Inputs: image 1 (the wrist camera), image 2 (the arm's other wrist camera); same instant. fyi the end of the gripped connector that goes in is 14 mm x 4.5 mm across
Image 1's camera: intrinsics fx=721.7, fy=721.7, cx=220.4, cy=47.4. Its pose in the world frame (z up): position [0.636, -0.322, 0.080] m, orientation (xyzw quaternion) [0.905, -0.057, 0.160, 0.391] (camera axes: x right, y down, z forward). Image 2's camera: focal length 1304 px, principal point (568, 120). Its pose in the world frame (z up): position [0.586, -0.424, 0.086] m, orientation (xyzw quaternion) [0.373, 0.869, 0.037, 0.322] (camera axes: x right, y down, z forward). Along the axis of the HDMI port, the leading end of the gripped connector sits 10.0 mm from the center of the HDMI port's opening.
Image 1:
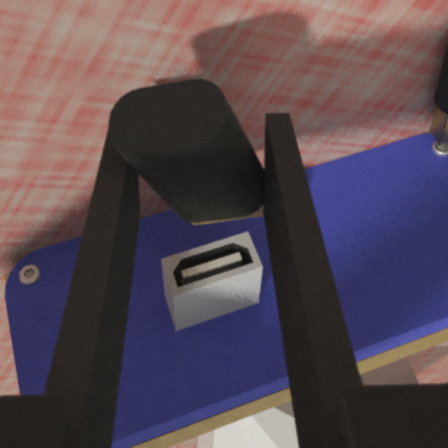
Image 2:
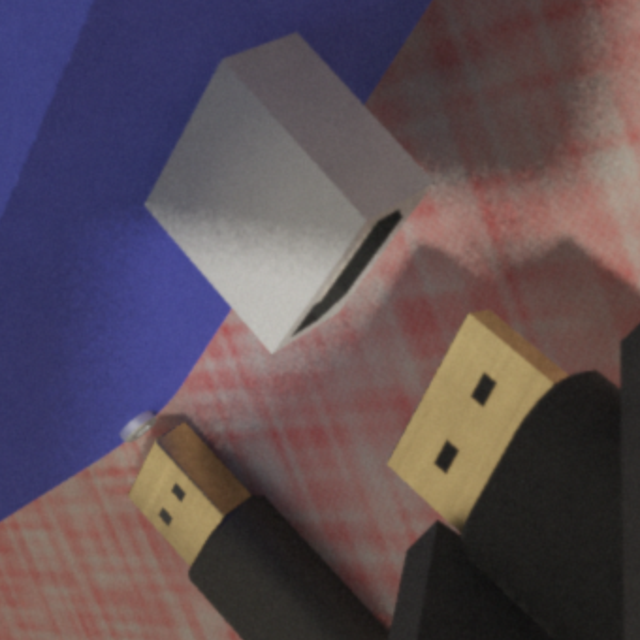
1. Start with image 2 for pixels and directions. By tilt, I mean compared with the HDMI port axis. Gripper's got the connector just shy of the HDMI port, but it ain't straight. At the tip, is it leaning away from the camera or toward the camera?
Away
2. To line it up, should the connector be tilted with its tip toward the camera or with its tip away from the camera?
Tilt it 18° with its tip toward the camera.
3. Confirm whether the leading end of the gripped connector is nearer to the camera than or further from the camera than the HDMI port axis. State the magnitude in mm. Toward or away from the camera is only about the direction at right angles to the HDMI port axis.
6.3 mm further
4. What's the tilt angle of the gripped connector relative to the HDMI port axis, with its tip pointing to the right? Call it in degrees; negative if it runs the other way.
-7
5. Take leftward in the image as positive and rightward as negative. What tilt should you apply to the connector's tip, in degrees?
-7°
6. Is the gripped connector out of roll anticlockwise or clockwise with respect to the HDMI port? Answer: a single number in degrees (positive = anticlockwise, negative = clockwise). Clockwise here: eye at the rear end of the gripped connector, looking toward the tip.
-18
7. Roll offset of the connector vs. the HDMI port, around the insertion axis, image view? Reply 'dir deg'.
cw 18
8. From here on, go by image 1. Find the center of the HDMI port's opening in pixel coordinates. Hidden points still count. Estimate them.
(211, 262)
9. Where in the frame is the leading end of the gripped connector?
(231, 208)
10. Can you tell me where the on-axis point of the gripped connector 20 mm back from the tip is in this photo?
(202, 167)
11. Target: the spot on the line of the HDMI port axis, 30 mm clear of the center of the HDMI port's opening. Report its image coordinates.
(212, 169)
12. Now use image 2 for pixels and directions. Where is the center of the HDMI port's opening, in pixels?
(351, 270)
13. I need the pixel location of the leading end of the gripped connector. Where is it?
(442, 383)
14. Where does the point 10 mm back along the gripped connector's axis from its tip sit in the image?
(537, 466)
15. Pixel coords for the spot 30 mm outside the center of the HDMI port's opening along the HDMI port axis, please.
(634, 589)
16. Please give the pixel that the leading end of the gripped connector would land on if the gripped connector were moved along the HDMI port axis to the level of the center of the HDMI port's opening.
(357, 287)
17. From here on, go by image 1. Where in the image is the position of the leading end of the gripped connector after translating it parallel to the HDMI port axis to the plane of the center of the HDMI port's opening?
(230, 236)
